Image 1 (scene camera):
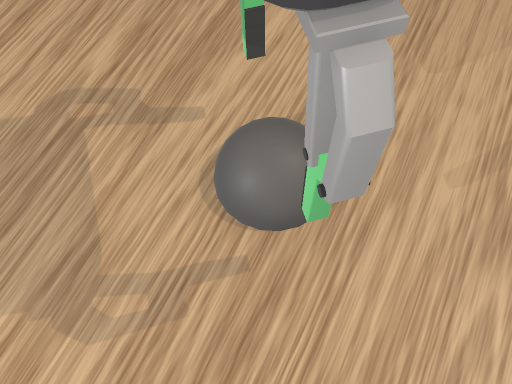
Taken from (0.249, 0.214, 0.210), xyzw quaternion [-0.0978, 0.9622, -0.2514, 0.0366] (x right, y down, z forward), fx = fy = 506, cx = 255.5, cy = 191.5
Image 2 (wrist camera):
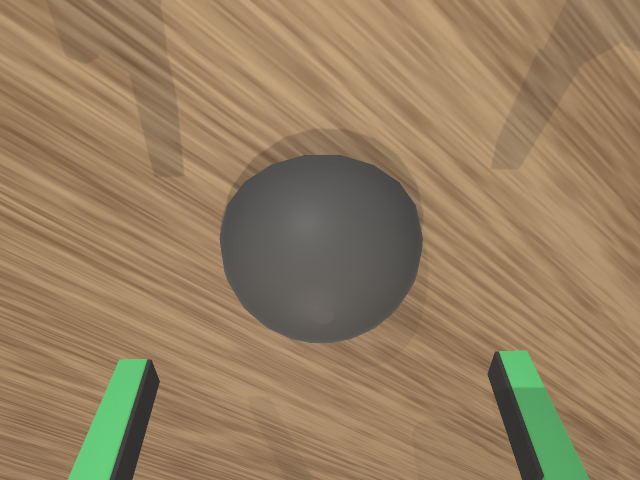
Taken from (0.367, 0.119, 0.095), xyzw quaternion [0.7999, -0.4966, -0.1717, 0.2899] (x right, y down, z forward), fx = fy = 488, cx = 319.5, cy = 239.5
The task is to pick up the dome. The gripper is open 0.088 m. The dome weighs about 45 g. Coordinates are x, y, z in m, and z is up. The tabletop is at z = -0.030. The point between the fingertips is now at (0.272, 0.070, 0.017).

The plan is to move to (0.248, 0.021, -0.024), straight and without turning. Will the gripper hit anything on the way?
No

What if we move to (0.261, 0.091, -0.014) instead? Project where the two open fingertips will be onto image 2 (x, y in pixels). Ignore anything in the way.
(105, 286) and (387, 280)
